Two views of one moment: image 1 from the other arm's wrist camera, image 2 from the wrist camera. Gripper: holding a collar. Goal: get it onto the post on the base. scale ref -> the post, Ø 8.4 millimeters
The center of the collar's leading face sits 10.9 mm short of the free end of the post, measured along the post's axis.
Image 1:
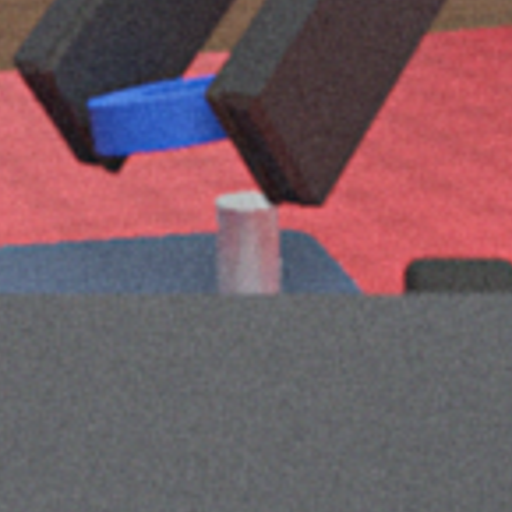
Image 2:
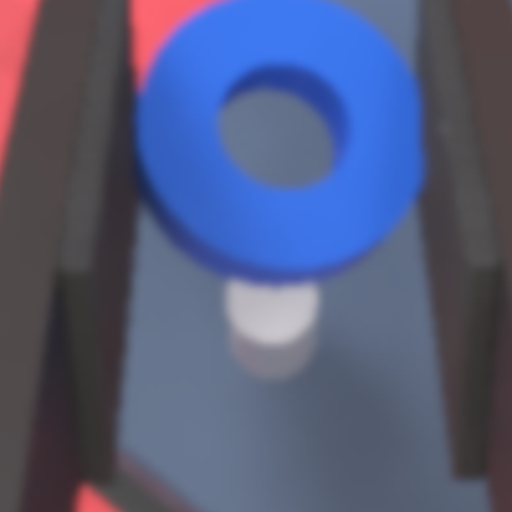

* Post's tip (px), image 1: (247, 201)
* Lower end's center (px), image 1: (193, 136)
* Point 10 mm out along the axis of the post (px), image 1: (245, 127)
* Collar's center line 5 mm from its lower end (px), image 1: (186, 97)
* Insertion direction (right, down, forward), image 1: [0.03, 0.99, 0.13]
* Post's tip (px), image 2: (271, 299)
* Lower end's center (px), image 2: (270, 150)
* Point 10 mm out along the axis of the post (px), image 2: (270, 270)
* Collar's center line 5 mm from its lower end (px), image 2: (281, 131)
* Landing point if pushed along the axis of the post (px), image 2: (271, 189)
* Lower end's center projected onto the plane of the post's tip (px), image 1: (195, 218)

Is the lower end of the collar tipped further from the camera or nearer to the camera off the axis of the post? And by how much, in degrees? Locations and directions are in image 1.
7° nearer

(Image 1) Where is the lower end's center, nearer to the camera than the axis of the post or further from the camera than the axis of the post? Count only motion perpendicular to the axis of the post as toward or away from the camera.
Nearer

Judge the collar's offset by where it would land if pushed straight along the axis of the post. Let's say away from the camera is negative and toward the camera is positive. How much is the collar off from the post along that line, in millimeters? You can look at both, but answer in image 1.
+8 mm

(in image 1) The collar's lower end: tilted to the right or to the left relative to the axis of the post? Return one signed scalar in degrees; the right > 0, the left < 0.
+9

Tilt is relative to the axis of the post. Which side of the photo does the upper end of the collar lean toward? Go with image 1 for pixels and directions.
The left.
